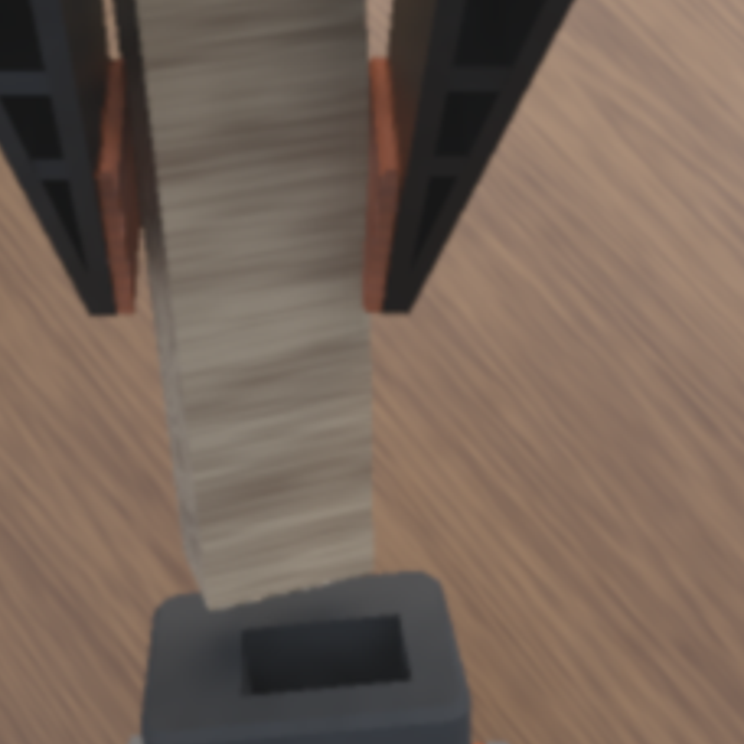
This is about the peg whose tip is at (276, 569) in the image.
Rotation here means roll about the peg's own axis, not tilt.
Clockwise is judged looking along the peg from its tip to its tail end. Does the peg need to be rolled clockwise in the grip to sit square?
No

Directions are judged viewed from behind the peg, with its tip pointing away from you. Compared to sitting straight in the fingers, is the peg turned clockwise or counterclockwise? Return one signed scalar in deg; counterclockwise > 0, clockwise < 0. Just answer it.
16

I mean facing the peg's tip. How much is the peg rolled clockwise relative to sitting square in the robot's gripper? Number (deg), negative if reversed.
16

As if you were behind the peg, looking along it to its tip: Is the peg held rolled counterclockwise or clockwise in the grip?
Counterclockwise
